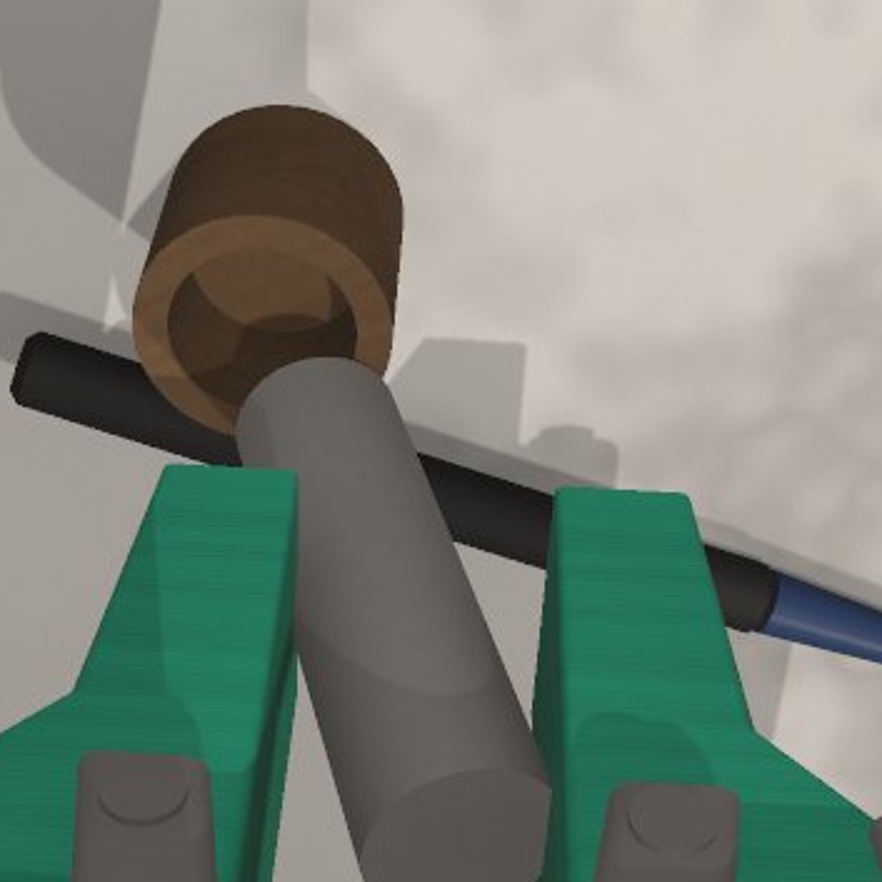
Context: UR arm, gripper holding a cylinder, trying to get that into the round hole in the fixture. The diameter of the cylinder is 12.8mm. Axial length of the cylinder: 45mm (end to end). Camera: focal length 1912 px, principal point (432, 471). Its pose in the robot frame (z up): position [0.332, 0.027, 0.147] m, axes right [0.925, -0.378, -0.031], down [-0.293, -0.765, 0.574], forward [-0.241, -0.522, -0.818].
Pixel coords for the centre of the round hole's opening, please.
(262, 332)
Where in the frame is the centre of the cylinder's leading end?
(316, 425)
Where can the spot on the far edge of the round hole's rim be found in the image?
(249, 410)
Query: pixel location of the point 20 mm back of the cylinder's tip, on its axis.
(373, 586)
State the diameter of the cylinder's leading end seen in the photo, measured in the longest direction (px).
163
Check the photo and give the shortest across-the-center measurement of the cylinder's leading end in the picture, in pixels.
130
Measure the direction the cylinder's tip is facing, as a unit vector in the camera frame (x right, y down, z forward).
[-0.24, -0.58, 0.78]
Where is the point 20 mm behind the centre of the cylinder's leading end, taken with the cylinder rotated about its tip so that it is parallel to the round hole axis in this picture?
(293, 585)
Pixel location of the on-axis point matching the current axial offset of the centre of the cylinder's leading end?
(258, 353)
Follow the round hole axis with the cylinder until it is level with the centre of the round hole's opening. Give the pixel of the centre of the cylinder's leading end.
(319, 404)
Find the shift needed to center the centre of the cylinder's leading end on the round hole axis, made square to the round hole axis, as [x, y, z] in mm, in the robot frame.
[-1.5, 7.7, 0.0]
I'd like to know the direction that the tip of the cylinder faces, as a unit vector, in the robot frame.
[-0.24, 0.13, -0.96]
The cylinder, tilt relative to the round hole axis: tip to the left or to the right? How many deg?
16 degrees left
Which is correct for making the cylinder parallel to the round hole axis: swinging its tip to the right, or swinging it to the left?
right
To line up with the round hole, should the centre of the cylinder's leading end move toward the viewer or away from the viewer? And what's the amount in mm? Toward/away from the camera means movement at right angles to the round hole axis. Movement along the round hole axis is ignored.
5.6 mm toward
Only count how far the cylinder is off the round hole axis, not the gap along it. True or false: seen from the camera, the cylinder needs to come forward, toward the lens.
True
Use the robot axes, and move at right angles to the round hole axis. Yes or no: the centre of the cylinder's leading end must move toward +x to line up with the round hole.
no
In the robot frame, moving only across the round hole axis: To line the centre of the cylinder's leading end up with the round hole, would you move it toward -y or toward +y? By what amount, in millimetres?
7.7 mm +y
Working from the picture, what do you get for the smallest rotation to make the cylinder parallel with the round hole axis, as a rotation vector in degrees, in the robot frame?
[-8, -14, 0]
